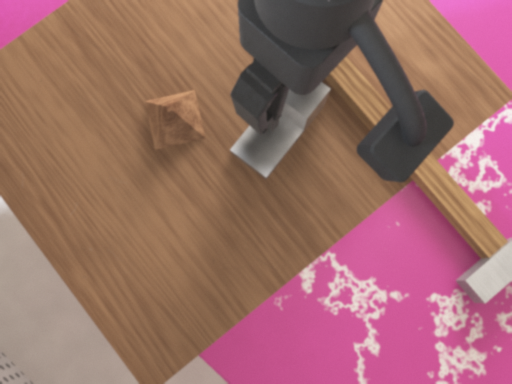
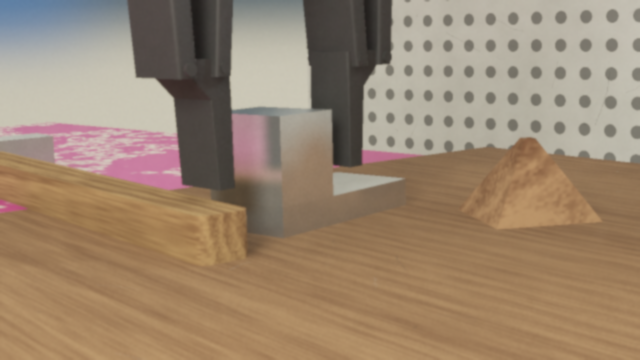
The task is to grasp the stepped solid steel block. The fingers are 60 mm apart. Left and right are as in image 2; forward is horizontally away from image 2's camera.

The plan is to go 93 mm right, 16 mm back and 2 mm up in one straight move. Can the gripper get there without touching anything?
No.
